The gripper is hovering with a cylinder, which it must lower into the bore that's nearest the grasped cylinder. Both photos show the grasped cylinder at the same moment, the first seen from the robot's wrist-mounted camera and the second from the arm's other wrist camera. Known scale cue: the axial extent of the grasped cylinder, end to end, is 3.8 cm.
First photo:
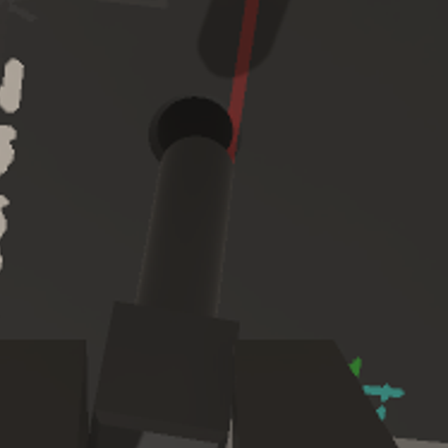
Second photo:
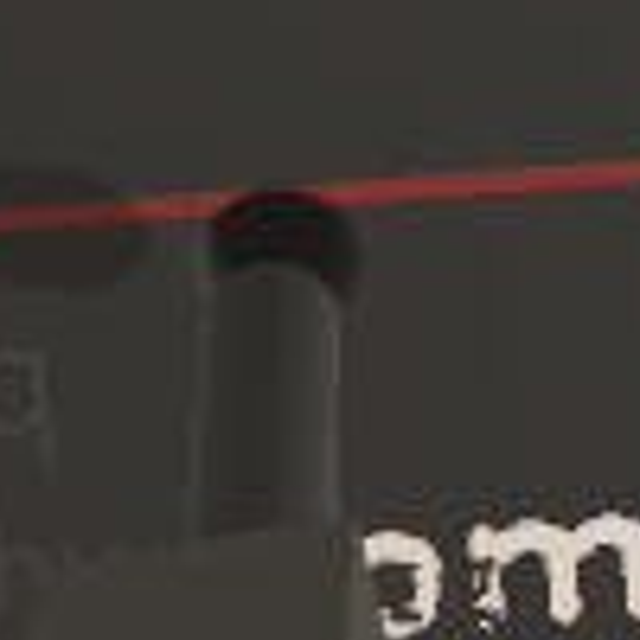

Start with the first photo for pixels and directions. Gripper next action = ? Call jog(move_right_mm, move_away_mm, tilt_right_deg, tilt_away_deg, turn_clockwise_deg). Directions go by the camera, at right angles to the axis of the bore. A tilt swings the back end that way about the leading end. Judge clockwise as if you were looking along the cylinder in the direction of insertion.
jog(-0.1, 0.0, 4, 1, 0)
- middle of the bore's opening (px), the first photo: (195, 135)
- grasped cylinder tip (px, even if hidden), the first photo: (197, 165)
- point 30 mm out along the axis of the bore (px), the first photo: (197, 372)
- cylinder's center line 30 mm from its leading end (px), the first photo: (162, 404)
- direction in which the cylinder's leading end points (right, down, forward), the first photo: [0.07, -0.40, 0.92]
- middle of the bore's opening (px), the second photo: (274, 258)
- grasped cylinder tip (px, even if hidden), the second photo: (271, 310)
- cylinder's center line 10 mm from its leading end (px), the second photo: (264, 462)
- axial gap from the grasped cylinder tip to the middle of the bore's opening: 4.5 mm
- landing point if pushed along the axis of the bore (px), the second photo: (273, 255)
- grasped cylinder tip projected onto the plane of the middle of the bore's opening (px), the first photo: (197, 135)
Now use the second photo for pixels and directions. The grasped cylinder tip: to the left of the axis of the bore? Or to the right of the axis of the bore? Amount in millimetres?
0.0 mm
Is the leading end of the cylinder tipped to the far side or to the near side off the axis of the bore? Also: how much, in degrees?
near side, 4°
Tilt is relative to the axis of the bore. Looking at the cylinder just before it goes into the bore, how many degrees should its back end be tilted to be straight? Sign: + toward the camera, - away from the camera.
+4°
